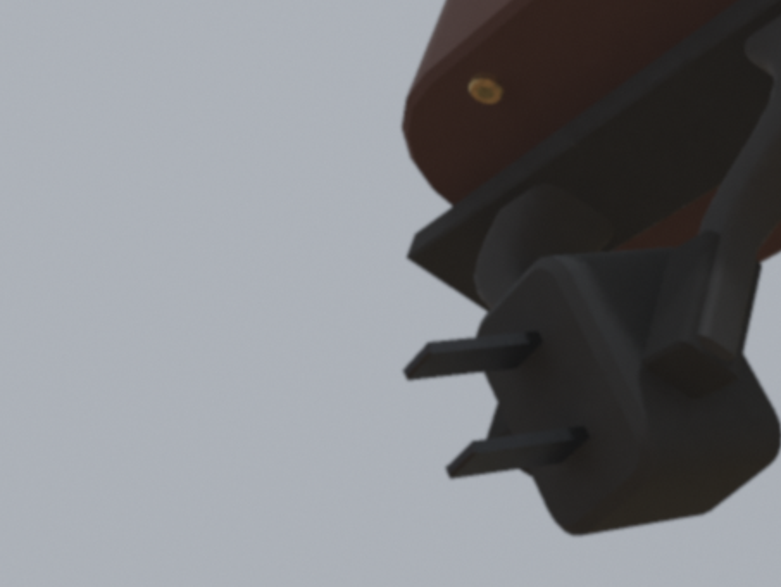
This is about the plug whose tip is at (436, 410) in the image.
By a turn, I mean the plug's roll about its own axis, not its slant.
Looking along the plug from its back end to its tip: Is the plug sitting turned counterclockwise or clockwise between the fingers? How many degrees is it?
11° clockwise
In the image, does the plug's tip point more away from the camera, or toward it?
toward
